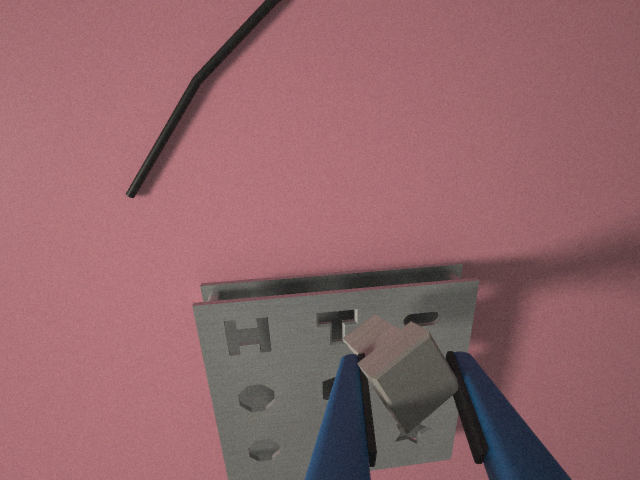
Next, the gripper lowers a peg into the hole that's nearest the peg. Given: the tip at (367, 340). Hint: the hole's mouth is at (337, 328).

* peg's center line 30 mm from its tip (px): (405, 372)
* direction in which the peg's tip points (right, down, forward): [-0.28, -0.04, 0.96]
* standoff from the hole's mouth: 14 mm
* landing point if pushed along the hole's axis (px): (360, 319)
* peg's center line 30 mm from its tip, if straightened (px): (389, 404)

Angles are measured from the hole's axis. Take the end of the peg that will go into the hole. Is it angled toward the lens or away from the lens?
Away from the lens

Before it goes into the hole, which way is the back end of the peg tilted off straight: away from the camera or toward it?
The back end is tilted 17° toward the camera.

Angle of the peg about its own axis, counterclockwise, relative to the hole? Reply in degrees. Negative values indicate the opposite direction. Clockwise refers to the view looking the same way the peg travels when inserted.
27

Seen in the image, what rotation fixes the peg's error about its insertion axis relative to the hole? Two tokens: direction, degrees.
clockwise 27

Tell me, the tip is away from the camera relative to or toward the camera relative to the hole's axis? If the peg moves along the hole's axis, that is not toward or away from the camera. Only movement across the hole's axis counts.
toward

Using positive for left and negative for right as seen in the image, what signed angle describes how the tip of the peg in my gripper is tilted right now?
14°

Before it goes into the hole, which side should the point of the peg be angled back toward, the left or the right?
It should be angled back toward the right.
